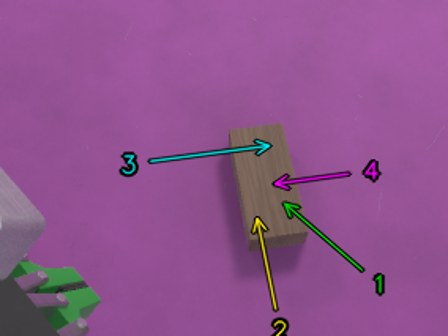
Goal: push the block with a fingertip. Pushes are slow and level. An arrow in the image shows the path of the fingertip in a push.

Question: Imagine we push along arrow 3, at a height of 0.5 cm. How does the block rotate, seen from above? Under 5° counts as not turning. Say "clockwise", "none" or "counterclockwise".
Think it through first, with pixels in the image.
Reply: The push goes from (150, 161) to (269, 145).
In the image, it goes mostly right.
The center of mass is at (266, 185).
The push's line passes above the center of mass.
Pushing right, above the center of mass, turns it clockwise.
Answer: clockwise
